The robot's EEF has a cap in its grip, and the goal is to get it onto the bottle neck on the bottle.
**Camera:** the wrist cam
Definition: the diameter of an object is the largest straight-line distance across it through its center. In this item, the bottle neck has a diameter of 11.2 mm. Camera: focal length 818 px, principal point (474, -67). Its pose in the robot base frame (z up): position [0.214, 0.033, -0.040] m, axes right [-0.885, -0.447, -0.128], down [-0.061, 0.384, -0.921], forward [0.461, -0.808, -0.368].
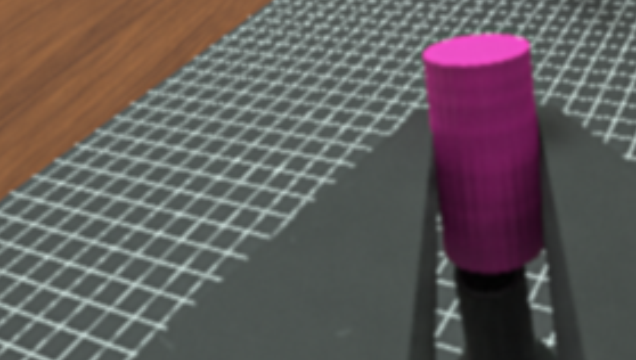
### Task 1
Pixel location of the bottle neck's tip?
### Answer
(489, 269)

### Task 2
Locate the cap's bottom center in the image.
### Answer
(495, 243)

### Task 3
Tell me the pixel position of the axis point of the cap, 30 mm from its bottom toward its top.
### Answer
(476, 50)

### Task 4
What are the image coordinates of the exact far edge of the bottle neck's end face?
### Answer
(485, 243)

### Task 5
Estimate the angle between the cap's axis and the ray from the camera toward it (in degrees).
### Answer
61°

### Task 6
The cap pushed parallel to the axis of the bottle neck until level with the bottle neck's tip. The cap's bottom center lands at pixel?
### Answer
(498, 269)

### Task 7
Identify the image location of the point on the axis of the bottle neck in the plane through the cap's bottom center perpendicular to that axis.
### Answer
(485, 244)

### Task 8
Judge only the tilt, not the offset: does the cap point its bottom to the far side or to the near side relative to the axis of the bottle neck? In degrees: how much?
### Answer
Near side, 14°

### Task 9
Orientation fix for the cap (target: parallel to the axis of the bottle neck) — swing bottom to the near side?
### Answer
No

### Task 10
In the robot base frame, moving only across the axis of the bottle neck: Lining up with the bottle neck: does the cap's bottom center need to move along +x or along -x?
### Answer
+x

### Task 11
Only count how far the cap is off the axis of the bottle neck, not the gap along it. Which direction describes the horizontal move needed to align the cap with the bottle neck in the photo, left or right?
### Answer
Left

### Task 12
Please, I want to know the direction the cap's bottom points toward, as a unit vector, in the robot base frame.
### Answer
[-0.08, 0.23, -0.97]

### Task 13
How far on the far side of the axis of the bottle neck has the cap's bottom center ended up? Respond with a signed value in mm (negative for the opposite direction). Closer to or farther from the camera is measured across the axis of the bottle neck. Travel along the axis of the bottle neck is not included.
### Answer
0

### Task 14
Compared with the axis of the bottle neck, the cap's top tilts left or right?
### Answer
Right

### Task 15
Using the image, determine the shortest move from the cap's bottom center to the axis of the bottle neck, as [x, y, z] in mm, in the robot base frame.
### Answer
[1.4, 0.6, 0.0]

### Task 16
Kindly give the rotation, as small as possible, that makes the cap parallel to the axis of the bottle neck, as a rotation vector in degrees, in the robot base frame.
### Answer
[-13, -5, 0]
